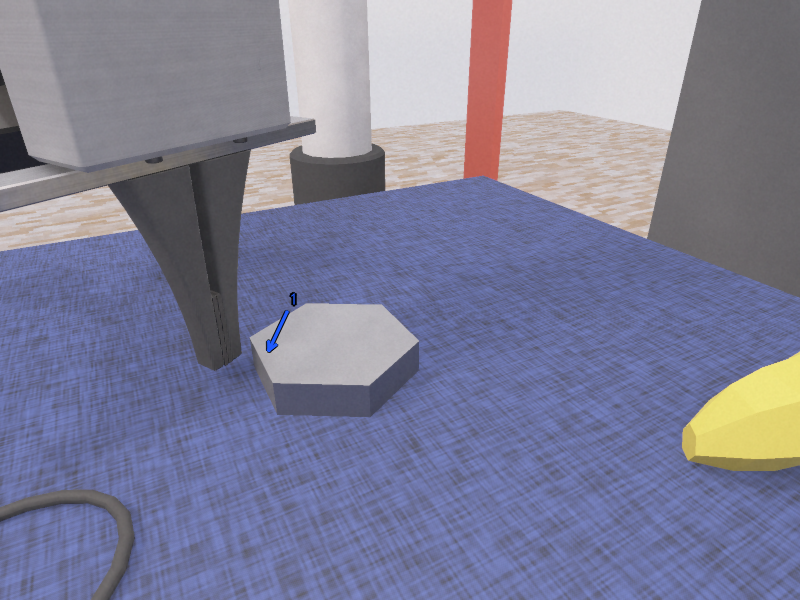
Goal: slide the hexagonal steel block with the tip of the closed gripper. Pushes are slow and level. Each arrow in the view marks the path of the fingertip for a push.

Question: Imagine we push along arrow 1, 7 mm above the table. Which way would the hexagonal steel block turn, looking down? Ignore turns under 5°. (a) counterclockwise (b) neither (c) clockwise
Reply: a
